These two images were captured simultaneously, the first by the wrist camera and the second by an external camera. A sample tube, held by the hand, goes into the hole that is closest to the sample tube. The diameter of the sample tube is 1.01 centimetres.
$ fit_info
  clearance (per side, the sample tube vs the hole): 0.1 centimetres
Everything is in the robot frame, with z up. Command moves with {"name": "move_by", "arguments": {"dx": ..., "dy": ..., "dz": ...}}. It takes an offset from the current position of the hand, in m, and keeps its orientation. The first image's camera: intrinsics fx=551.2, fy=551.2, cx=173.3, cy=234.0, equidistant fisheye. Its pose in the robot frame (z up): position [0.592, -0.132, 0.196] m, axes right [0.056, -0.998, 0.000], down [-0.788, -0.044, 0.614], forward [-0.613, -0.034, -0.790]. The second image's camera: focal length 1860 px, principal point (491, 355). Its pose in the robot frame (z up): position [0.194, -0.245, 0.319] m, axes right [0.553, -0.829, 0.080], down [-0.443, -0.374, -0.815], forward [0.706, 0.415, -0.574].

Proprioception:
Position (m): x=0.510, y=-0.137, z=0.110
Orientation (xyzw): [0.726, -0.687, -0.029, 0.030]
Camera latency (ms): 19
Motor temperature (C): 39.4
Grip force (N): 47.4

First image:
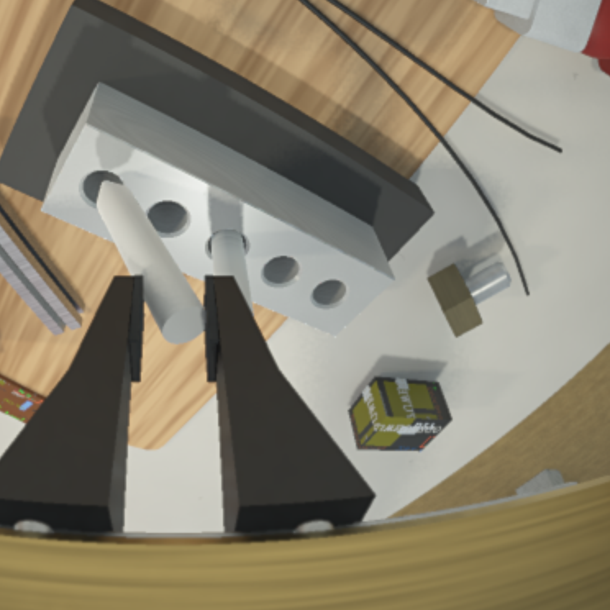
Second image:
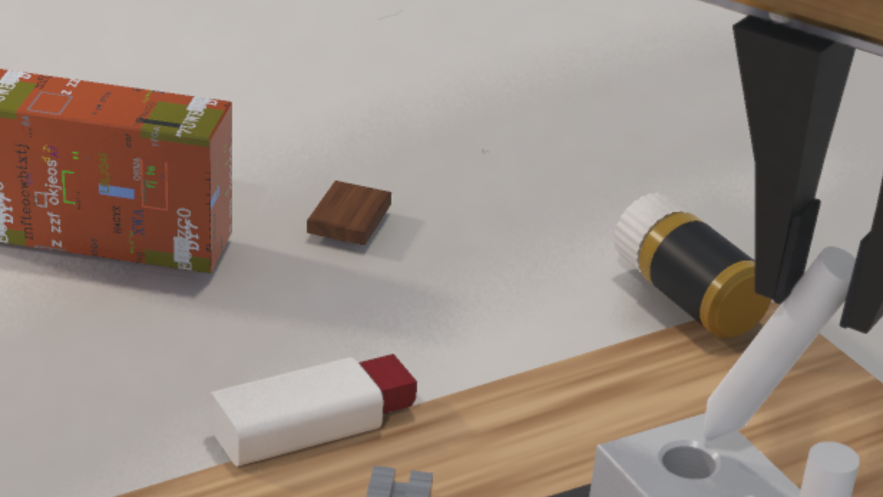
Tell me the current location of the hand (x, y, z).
x=0.510, y=-0.137, z=0.110
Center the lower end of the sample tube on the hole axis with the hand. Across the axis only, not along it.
{"name": "move_by", "arguments": {"dx": -0.005, "dy": 0.001, "dz": 0.000}}
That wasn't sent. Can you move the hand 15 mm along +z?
{"name": "move_by", "arguments": {"dx": 0.000, "dy": 0.000, "dz": 0.015}}
